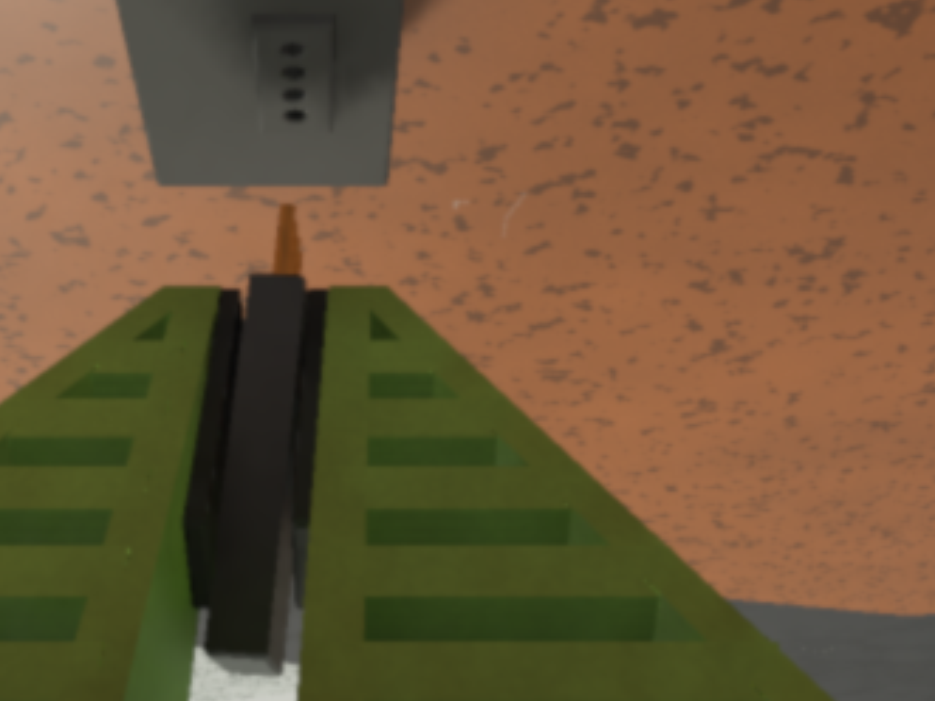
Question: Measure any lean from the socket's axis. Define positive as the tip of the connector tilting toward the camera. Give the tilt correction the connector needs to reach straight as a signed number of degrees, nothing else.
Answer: -4
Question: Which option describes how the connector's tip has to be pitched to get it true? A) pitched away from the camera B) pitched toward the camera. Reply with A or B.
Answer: A
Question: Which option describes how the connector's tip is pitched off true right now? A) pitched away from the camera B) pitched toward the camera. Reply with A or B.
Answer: B
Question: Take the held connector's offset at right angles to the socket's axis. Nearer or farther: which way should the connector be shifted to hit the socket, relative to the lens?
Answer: Nearer
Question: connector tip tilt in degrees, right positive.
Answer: 4
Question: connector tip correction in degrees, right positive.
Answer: -4
